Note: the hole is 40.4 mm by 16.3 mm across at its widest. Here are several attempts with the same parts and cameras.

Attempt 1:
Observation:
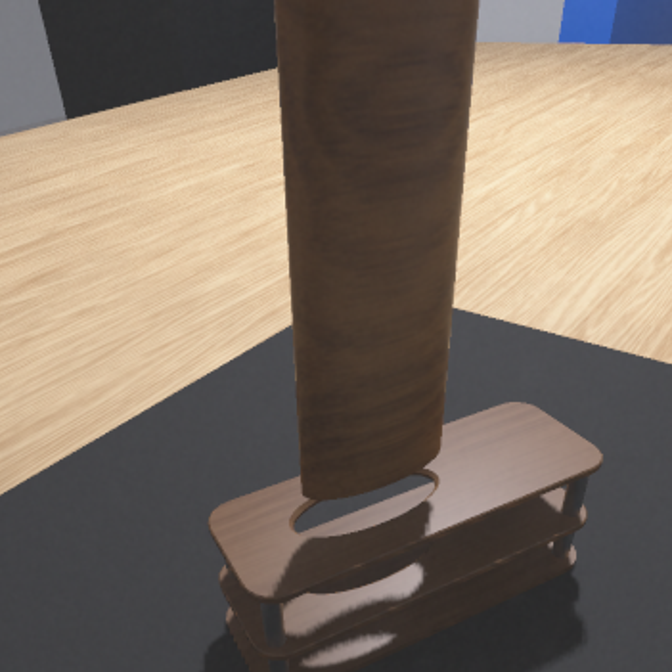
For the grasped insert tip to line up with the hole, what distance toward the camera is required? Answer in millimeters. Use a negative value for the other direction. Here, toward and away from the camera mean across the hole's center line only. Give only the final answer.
-2.7

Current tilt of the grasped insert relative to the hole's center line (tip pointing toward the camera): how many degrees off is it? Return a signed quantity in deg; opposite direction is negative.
3

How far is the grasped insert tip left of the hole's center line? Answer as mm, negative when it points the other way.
-1.8

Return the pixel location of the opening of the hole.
x=366, y=500

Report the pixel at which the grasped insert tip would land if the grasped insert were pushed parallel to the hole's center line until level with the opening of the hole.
x=373, y=507

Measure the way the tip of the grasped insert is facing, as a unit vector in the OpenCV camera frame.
[0.05, 0.82, 0.57]

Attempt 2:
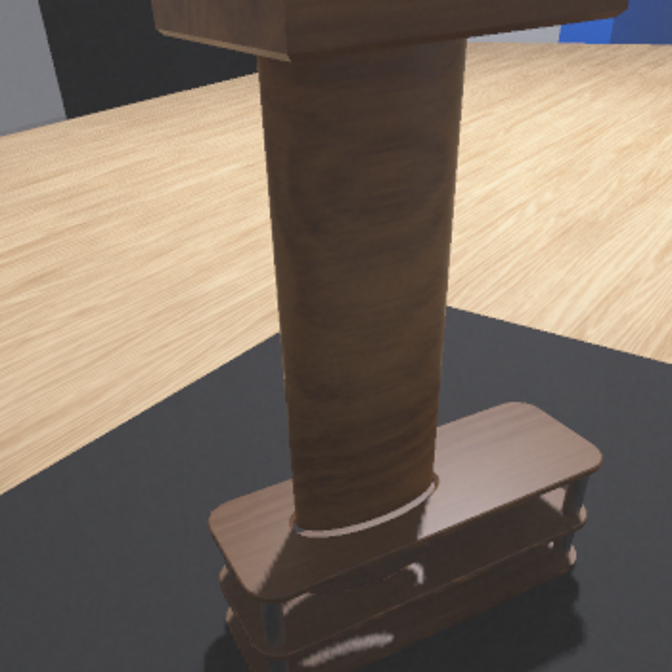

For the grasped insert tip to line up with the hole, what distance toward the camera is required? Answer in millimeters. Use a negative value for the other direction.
0.0

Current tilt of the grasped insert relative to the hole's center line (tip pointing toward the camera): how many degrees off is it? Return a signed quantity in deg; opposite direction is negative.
0

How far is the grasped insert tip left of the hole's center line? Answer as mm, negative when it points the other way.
0.0

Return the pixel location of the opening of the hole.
x=366, y=500

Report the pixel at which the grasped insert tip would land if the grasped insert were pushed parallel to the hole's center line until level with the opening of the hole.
x=366, y=500

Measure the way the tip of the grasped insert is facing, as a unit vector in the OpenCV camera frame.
[0.06, 0.79, 0.60]

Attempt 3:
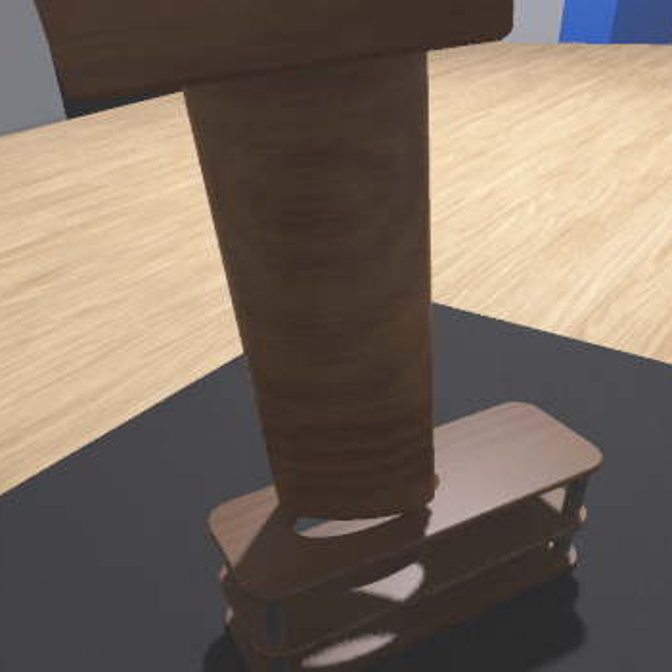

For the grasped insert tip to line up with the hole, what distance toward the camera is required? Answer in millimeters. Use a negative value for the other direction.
-1.6

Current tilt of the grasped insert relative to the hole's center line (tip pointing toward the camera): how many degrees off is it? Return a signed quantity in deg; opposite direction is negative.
-5

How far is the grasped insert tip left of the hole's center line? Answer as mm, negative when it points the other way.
2.7

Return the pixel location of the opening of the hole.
x=366, y=500

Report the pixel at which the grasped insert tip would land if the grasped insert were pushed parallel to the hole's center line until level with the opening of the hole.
x=355, y=504

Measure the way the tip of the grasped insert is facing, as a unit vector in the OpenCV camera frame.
[0.15, 0.74, 0.66]

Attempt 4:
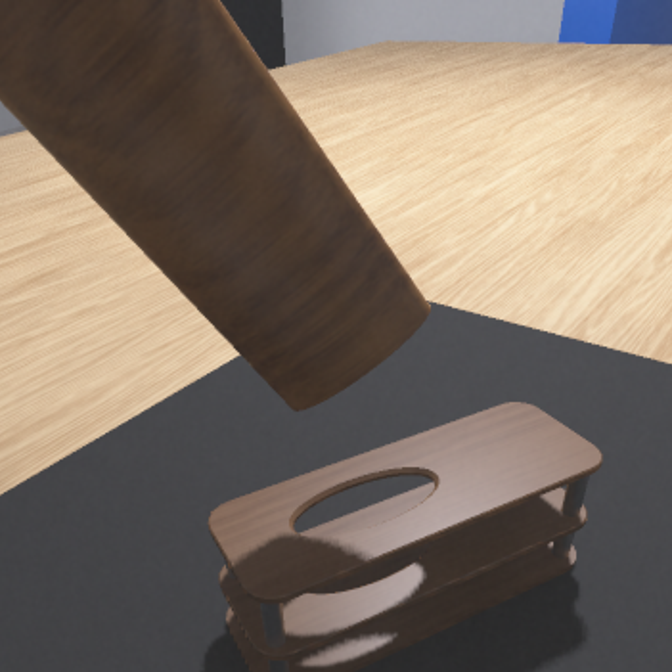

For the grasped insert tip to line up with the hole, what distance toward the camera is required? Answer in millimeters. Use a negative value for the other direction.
6.7

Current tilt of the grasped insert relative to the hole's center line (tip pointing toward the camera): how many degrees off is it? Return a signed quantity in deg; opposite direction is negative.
-7

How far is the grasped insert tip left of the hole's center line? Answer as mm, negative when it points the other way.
1.7

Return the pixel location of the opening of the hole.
x=366, y=500

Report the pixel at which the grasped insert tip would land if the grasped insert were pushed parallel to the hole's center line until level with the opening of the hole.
x=359, y=483

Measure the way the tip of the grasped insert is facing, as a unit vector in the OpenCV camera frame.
[0.60, 0.60, 0.53]

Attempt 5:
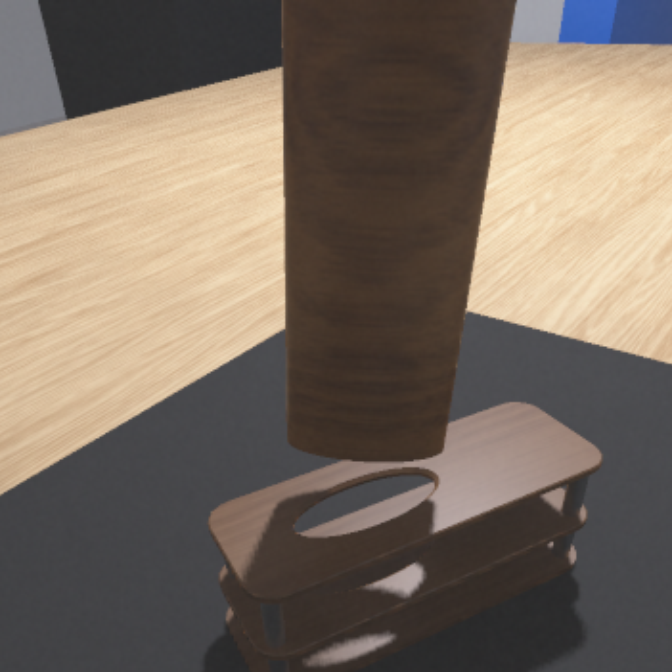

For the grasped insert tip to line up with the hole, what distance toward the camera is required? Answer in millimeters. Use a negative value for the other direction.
6.8

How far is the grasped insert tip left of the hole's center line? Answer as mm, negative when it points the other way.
0.4

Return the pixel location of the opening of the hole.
x=366, y=500

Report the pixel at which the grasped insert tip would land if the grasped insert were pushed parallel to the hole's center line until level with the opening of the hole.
x=364, y=483

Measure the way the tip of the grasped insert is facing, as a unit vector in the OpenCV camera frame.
[0.00, 0.79, 0.61]

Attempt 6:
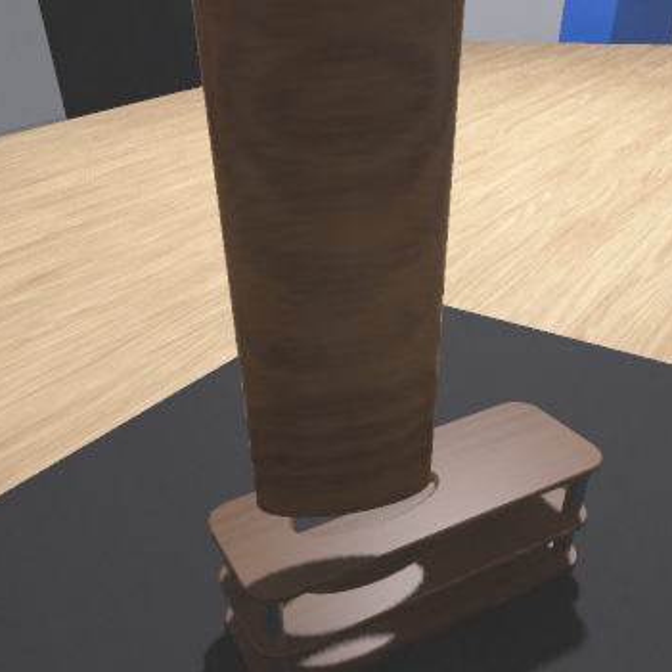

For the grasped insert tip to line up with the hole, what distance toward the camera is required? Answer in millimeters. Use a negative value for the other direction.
-15.4

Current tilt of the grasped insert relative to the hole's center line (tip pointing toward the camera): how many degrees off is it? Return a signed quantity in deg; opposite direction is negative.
0

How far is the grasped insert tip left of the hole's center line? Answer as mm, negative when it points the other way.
5.1

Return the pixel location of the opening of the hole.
x=366, y=500

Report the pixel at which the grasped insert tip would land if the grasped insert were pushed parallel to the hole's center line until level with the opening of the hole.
x=345, y=543

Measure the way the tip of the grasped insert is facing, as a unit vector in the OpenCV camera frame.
[0.06, 0.80, 0.60]

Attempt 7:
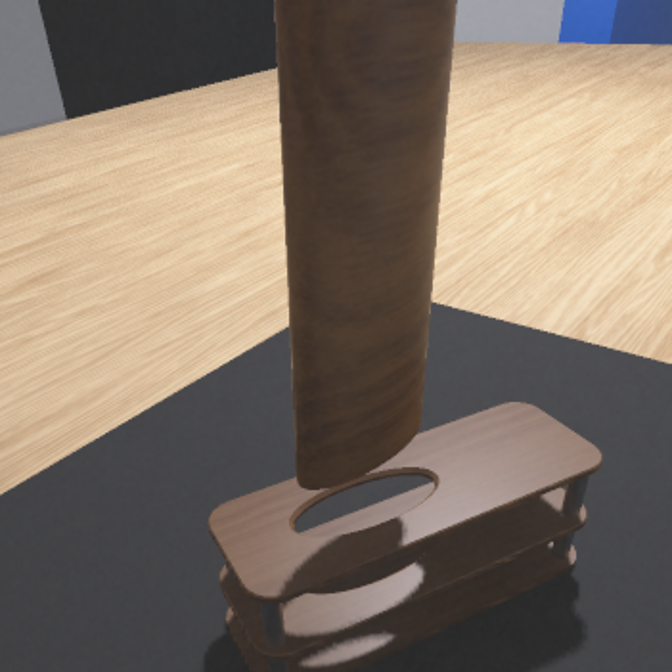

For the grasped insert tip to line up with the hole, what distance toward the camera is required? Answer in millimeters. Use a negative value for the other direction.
-6.0

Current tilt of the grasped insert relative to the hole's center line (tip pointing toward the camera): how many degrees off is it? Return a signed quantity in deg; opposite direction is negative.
1

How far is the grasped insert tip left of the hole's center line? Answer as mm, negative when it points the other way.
1.0

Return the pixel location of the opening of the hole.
x=366, y=500

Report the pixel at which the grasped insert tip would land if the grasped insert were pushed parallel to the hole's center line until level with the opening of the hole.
x=362, y=516

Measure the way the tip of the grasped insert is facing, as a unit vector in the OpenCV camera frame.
[0.04, 0.80, 0.59]

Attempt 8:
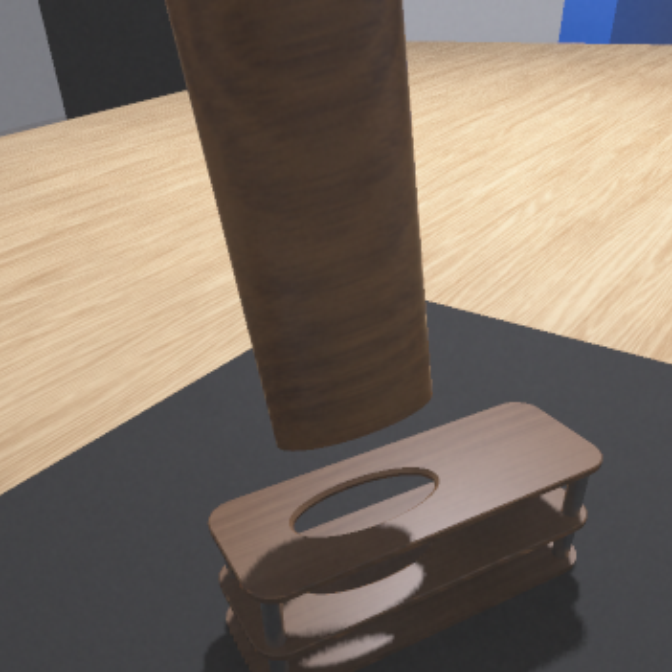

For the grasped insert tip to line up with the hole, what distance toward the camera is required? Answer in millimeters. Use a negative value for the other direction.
0.5

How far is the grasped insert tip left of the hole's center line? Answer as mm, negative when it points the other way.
2.5

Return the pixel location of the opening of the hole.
x=366, y=500

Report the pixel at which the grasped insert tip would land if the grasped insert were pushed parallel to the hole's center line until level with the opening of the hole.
x=356, y=498

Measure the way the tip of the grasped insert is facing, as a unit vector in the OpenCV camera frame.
[0.18, 0.78, 0.59]
